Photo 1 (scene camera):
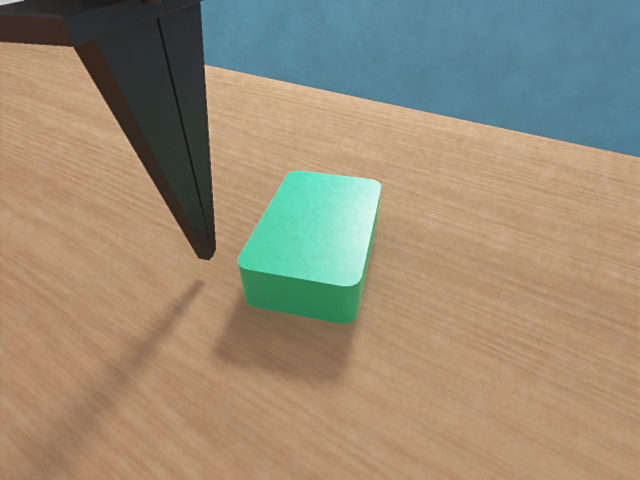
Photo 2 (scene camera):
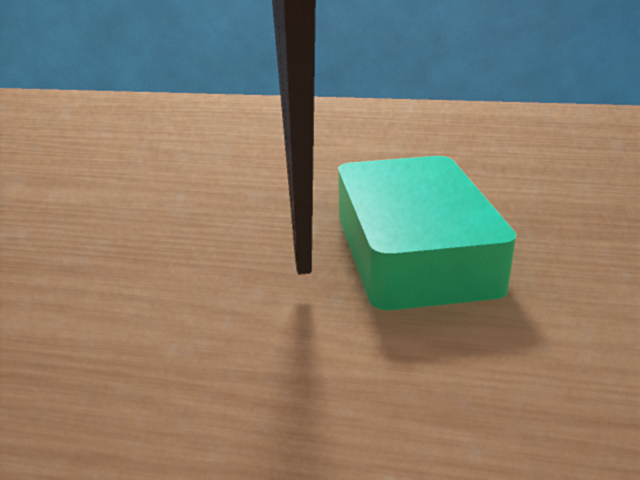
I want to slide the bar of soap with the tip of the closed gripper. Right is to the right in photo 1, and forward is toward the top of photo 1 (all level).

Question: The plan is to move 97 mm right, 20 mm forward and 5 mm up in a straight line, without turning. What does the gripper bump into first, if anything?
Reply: The bar of soap
